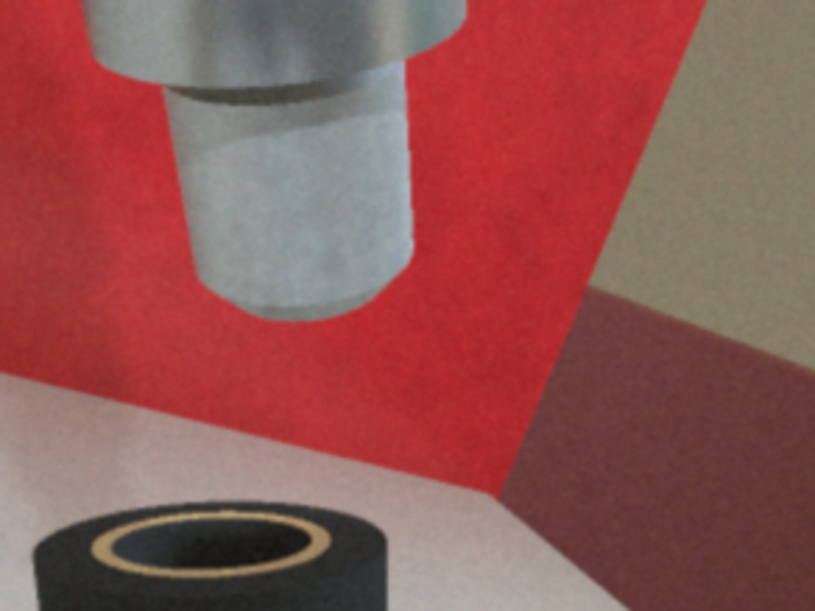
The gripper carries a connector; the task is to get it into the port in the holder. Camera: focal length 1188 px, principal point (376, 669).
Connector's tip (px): (307, 285)
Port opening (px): (212, 542)
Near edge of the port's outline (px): (209, 571)
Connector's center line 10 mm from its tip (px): (287, 106)
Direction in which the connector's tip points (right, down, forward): [0.07, 0.72, 0.69]
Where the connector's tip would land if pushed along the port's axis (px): (314, 540)
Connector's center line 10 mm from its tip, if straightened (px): (302, 95)
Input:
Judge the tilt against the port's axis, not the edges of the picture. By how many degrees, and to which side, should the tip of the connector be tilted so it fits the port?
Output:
6° to the left
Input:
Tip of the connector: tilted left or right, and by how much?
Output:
Right by 6°
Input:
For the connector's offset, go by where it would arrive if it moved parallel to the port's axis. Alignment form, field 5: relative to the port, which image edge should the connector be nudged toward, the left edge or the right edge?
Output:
Left edge
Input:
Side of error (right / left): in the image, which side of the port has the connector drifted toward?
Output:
Right
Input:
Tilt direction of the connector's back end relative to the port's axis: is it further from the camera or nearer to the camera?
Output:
Nearer
